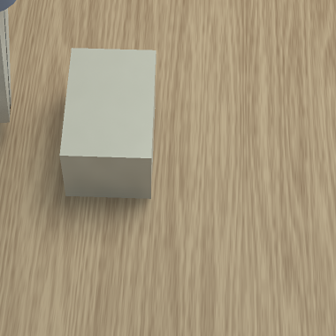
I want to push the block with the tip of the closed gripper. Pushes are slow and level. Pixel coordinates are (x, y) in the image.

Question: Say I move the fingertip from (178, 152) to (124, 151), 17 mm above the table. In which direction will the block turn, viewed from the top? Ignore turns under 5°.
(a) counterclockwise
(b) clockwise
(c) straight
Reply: b

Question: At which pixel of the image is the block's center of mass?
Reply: (111, 122)
